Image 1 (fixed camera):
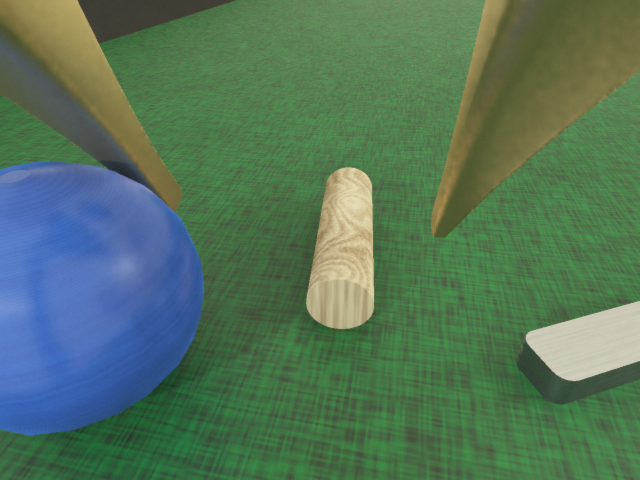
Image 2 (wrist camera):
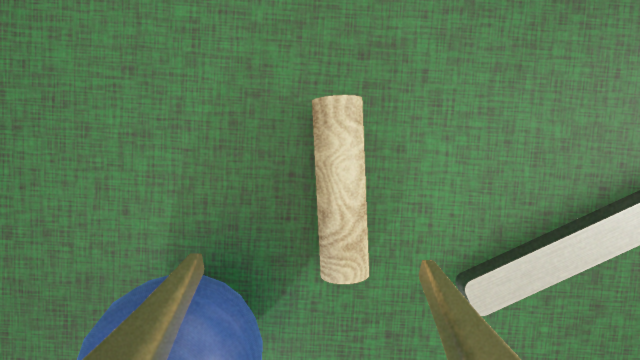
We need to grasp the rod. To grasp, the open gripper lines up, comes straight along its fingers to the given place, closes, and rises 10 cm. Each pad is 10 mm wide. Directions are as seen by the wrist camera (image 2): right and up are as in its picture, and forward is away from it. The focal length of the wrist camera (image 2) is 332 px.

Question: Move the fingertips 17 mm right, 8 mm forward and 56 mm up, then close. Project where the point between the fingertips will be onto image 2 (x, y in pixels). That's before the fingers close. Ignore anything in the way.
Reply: (353, 121)

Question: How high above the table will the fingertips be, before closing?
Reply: 25 mm

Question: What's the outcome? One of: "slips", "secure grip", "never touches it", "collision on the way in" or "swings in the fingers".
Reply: never touches it
